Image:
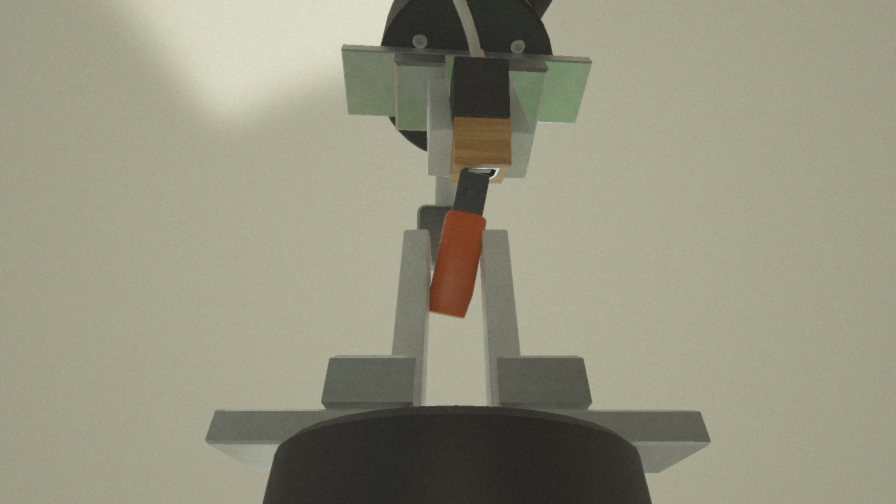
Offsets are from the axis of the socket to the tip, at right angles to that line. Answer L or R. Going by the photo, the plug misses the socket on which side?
L
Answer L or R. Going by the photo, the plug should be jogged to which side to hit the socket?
R
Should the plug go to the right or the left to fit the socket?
It should go to the right.
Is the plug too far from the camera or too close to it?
Too close to the camera, by 2 mm.
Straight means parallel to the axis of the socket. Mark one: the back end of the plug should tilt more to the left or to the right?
right
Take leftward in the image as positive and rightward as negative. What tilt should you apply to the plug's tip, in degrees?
11°
